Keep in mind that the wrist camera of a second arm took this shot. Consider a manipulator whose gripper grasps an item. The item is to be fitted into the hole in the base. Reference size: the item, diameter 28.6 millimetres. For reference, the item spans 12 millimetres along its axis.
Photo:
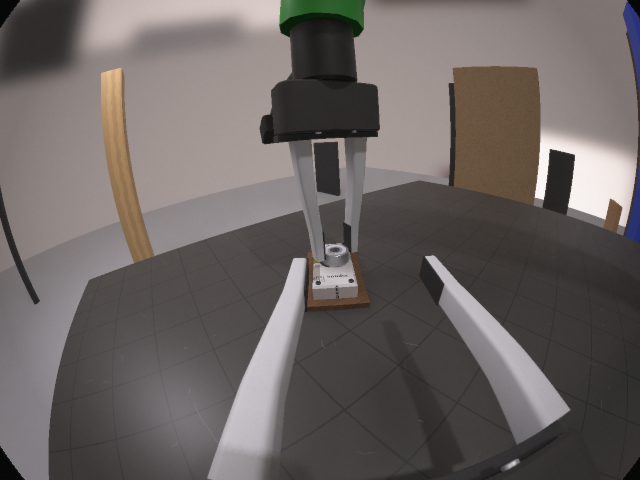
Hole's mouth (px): (333, 260)
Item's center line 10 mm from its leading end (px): (335, 251)
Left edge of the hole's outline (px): (319, 261)
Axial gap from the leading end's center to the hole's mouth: 2 mm
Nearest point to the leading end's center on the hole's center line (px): (333, 259)
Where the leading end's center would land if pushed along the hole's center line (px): (335, 261)
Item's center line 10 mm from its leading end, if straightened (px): (335, 251)

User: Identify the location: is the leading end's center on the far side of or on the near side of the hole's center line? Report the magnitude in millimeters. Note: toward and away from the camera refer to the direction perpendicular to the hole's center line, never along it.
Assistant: Unclear from this view: probably between 10 mm to the near side and 0 mm. I'd look again from closer, or from another side.

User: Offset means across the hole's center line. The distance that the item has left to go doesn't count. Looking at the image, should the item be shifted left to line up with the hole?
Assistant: Yes

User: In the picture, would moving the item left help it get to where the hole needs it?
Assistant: Yes

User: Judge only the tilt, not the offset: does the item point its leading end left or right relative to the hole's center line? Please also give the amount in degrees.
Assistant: 0°
